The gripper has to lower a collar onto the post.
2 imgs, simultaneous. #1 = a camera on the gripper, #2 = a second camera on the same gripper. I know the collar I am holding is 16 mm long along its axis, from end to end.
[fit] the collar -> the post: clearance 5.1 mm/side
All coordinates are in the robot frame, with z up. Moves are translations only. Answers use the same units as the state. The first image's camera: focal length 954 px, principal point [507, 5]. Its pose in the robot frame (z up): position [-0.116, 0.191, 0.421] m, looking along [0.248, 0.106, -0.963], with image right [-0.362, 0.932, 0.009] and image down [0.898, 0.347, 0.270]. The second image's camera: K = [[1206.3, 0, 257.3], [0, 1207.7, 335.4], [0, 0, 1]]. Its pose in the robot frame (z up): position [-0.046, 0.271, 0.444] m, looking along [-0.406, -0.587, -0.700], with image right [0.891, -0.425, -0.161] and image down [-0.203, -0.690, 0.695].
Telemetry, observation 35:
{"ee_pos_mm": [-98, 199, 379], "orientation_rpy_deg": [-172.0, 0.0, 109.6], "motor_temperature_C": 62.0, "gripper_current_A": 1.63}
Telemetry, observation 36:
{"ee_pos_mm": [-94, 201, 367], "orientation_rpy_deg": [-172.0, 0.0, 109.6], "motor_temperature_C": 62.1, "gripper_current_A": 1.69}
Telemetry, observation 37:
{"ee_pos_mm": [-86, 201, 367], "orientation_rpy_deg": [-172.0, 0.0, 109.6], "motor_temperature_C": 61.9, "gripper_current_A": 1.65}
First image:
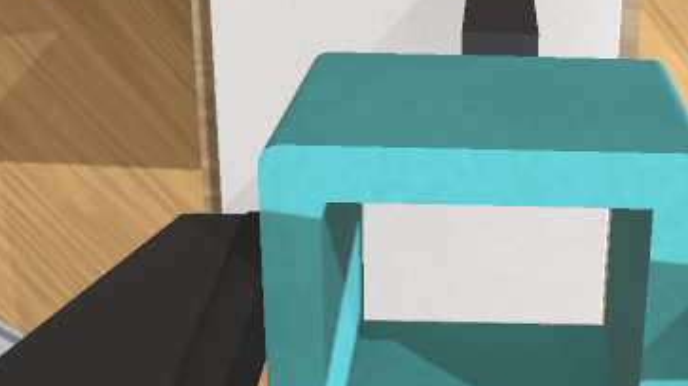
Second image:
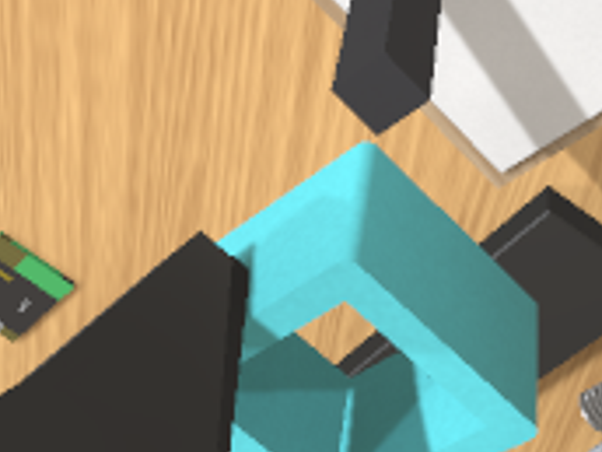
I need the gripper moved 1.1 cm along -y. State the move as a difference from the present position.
[0, -11, 0]
